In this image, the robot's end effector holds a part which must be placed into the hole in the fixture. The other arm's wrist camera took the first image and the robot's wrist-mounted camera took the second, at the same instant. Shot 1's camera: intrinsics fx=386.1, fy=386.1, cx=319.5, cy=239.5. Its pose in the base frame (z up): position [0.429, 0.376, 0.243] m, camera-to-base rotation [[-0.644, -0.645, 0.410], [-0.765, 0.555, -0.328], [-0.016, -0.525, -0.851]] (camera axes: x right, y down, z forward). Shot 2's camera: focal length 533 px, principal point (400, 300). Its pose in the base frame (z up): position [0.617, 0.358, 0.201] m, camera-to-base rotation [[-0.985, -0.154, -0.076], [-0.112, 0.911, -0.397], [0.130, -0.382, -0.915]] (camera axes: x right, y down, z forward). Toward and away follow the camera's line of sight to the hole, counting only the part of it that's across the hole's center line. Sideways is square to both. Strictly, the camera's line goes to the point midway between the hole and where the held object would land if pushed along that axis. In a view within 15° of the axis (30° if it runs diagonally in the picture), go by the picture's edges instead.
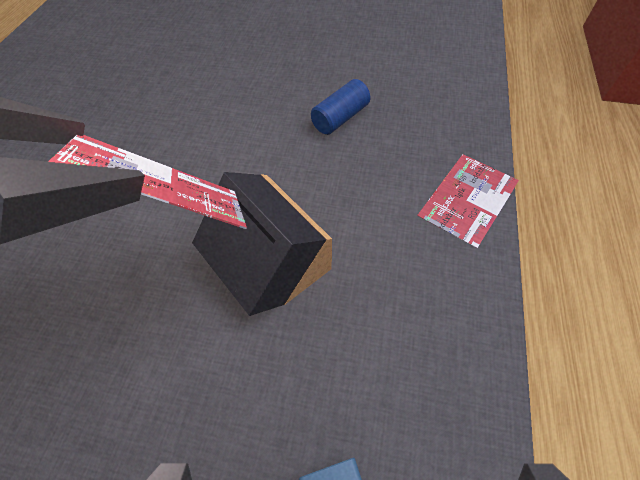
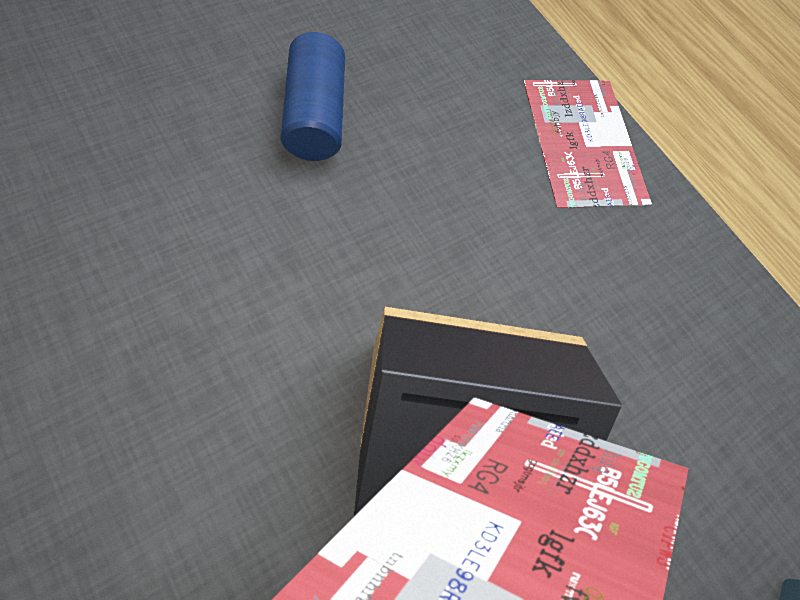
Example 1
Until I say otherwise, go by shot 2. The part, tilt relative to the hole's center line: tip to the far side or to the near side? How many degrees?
far side, 19°
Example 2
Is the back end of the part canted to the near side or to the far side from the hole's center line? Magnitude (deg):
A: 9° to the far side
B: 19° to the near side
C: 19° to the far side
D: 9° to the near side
B
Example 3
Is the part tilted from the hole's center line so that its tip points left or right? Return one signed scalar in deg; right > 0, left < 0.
28
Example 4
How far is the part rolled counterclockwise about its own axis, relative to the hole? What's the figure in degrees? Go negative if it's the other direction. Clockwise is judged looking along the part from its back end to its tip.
10
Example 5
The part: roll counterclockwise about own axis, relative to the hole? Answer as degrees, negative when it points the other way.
10
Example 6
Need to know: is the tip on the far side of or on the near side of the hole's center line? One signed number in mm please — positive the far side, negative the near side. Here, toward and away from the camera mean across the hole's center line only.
-6
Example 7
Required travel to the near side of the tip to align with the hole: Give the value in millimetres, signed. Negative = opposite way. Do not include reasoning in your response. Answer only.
-6
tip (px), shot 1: (239, 208)
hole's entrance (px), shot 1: (248, 214)
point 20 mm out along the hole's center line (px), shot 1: (224, 214)
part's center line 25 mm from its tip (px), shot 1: (195, 192)
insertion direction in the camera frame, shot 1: [0.59, -0.08, 0.80]
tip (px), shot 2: (570, 430)
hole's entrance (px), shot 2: (490, 409)
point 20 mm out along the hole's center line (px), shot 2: (502, 454)
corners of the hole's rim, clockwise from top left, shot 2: (402, 392), (579, 417), (576, 425), (400, 400)
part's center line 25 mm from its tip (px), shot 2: (538, 484)
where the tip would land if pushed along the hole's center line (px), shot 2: (546, 375)
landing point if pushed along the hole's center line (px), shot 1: (270, 207)
